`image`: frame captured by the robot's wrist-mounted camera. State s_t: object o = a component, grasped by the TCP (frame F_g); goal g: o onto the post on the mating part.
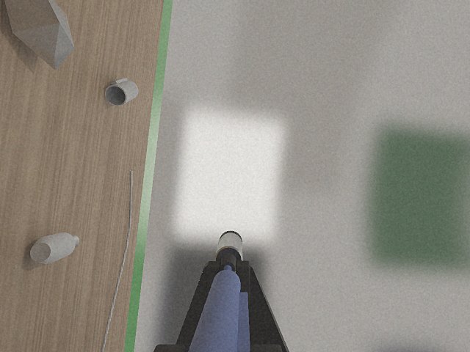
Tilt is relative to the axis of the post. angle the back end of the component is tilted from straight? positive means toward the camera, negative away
+5°
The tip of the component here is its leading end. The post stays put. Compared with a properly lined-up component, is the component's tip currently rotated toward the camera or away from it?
The tip is rotated 5° away from the camera.
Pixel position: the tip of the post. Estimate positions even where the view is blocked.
(226, 276)
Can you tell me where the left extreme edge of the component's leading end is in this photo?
(213, 281)
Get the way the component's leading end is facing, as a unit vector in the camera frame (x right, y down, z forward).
[0.05, 0.10, 0.99]
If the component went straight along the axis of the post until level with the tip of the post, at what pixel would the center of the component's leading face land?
(227, 276)
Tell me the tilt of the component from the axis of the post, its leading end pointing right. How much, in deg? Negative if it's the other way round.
2
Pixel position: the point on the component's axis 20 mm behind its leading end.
(221, 310)
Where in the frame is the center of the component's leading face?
(226, 283)
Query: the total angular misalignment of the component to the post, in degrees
6
